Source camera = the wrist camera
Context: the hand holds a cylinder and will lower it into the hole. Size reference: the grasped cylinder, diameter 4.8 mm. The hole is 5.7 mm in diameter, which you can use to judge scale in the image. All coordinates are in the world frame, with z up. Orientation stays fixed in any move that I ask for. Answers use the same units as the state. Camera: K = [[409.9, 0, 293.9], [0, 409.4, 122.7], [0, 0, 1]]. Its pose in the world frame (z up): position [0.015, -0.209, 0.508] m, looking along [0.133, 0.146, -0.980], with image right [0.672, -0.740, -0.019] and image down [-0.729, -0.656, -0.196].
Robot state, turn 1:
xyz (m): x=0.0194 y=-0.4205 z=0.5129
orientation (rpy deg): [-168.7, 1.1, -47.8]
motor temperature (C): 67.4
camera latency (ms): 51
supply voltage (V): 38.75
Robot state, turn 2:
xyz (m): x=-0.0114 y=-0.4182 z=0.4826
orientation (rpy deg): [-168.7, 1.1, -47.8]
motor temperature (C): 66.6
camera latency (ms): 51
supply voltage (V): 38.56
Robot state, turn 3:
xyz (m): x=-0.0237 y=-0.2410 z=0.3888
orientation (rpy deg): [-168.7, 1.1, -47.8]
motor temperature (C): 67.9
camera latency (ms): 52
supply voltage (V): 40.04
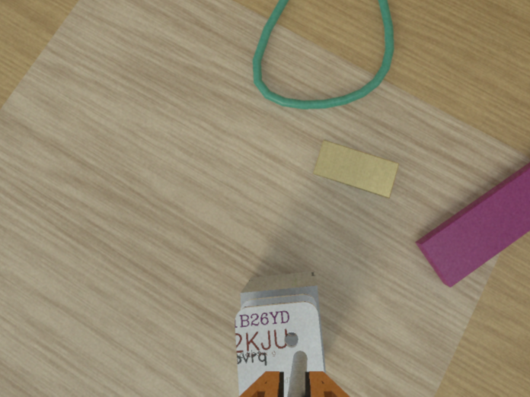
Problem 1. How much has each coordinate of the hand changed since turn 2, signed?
x=-0.0123 y=0.1772 z=-0.0938
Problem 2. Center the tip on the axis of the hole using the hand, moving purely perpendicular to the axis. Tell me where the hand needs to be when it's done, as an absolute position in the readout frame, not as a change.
x=-0.0296 y=-0.2412 z=0.3888
